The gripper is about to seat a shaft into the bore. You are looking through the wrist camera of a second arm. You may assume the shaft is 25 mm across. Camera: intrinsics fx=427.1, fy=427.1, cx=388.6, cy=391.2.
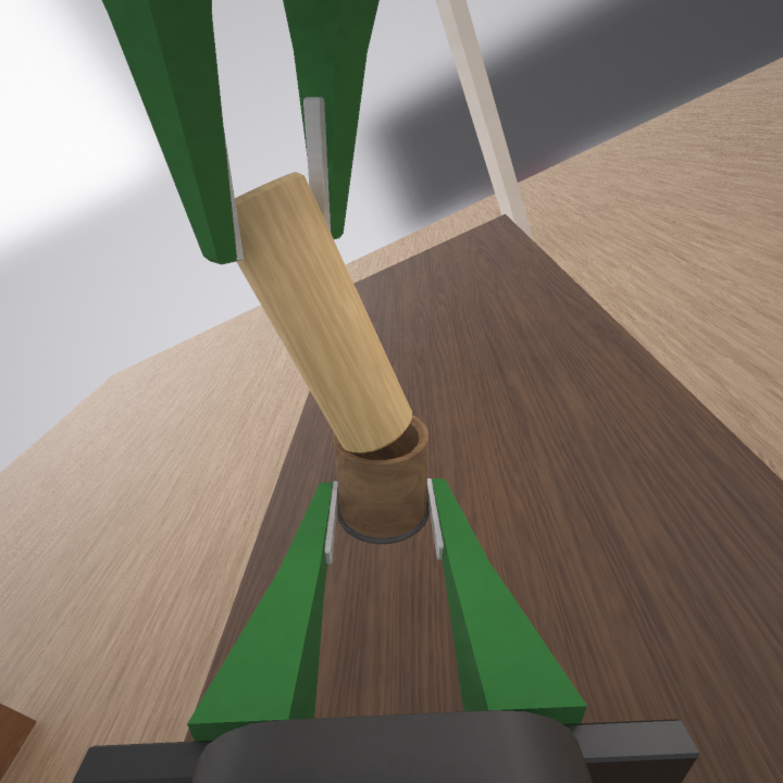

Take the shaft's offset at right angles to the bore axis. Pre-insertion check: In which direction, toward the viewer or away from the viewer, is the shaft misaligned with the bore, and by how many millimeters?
Toward the viewer, 5.9 mm
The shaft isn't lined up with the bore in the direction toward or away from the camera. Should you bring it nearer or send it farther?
Farther
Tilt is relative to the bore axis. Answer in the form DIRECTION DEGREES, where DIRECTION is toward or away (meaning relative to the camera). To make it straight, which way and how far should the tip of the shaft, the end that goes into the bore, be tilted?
away 2
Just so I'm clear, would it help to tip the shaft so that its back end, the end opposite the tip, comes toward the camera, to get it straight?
Yes
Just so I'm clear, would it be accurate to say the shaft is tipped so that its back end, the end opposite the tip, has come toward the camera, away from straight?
No
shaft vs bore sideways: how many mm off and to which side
1.0 mm, left
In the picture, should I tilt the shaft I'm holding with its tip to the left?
Yes
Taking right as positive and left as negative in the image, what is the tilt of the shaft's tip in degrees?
21°
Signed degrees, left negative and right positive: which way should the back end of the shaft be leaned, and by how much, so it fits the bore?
+21°
